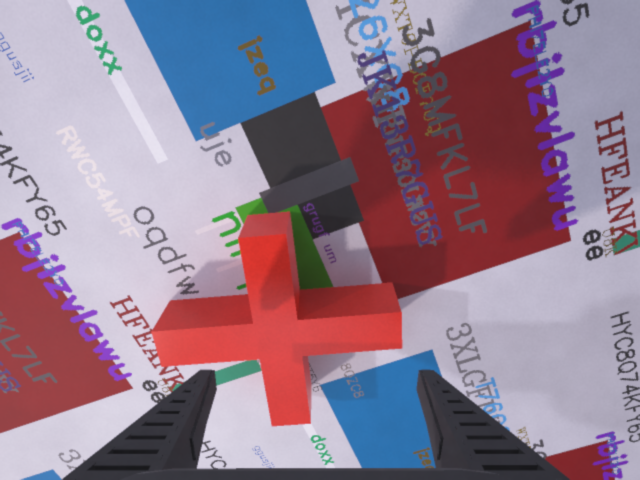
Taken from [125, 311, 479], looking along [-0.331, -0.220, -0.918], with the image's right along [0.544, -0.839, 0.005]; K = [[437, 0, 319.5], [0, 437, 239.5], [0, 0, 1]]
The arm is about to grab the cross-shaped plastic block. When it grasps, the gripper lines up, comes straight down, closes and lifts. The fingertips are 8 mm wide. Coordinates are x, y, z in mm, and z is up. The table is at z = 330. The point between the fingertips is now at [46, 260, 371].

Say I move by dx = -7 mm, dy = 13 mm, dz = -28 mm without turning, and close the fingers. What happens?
A finger hits the cross-shaped plastic block on the way in.
